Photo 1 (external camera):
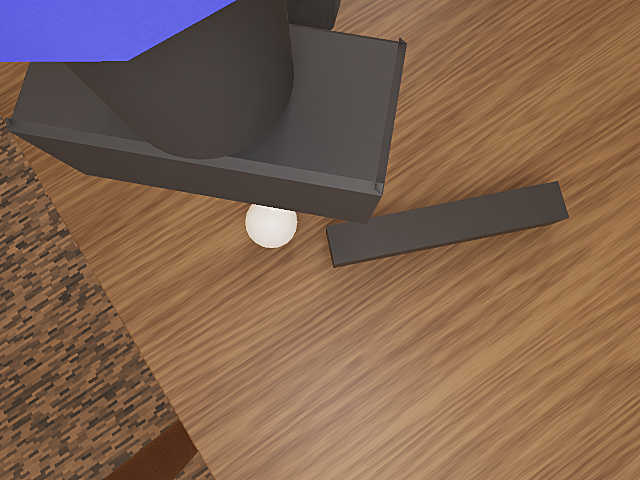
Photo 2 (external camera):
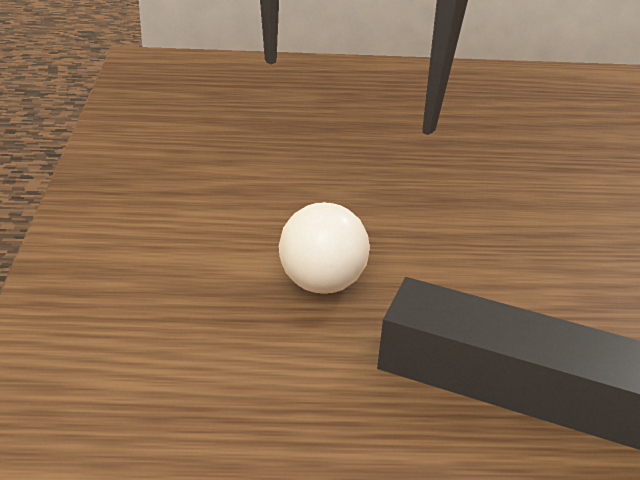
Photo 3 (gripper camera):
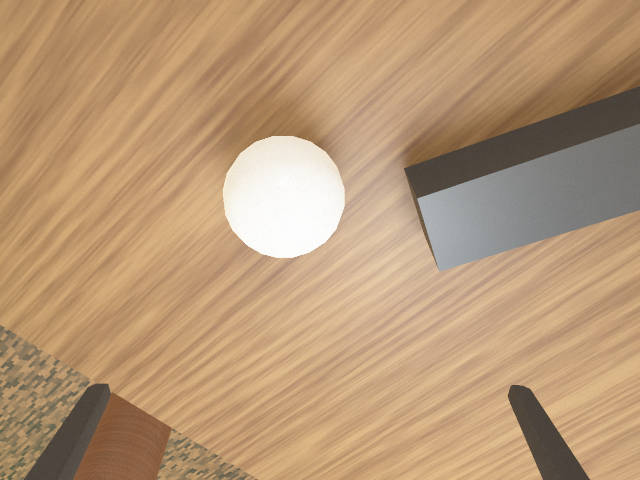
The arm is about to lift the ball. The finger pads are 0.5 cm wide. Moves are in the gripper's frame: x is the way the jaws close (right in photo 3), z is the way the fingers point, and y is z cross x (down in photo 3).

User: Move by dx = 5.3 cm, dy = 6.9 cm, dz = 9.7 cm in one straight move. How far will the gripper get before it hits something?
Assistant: All the way

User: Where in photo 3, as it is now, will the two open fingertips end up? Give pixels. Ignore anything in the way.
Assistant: [327, 336] and [516, 337]

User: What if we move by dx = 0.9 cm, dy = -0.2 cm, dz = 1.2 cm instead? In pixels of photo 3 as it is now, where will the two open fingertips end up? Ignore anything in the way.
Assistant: [165, 344] and [530, 346]
